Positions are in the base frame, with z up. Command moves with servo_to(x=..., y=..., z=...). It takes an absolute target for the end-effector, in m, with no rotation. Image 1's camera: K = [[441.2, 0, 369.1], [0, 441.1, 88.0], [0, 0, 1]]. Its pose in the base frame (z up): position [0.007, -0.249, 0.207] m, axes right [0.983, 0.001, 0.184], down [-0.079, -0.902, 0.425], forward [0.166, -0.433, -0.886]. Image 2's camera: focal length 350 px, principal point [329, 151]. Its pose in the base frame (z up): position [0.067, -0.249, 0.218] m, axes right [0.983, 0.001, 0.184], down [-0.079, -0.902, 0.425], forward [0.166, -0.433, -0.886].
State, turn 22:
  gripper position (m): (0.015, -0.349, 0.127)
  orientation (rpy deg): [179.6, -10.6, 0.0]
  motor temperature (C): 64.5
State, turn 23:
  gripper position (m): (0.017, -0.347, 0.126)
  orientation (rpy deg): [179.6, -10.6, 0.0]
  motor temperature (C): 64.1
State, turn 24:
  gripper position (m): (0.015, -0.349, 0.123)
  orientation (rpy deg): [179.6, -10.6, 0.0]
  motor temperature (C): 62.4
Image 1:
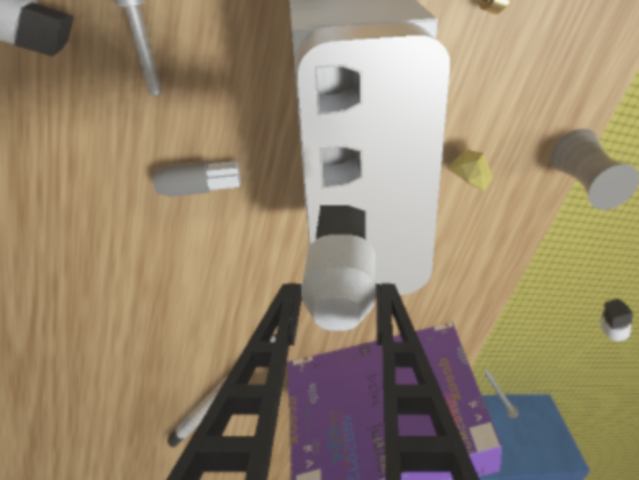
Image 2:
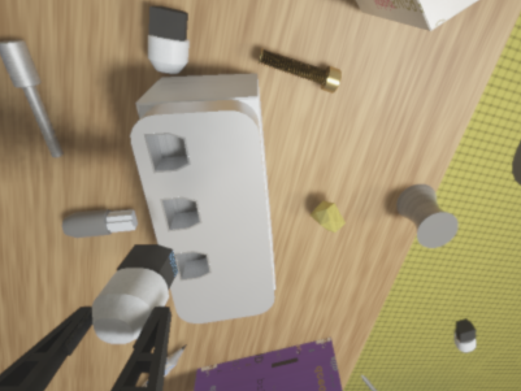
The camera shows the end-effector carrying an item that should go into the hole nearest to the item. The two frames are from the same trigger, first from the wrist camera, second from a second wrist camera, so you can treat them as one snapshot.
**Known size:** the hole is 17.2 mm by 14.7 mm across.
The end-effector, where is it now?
(0.015, -0.349, 0.123)
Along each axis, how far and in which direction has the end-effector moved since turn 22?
(0.000, 0.000, -0.004)
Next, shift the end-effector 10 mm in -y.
servo_to(x=0.015, y=-0.359, z=0.123)
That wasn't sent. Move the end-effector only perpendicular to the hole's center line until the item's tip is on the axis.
servo_to(x=0.018, y=-0.349, z=0.123)
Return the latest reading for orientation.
[179.6, -10.6, 0.0]
